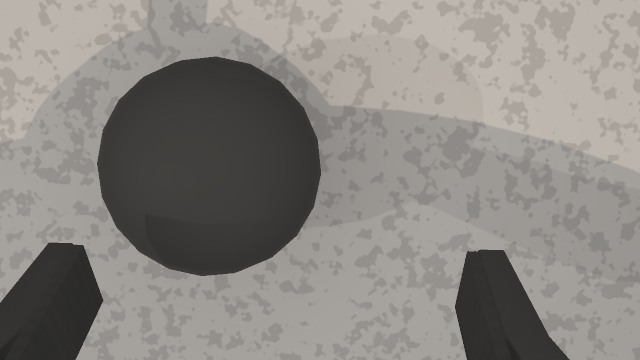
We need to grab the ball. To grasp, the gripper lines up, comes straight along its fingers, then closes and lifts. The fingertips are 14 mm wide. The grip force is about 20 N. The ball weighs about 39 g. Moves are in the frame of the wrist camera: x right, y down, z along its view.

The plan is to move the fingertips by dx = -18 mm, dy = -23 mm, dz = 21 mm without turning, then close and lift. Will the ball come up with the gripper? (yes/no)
yes

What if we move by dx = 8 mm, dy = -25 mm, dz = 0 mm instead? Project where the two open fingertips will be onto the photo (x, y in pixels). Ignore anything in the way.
[140, 134] and [506, 138]

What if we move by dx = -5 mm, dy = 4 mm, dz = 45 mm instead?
[148, 256] and [395, 260]

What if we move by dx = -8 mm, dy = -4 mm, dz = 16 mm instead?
[86, 238] and [400, 243]
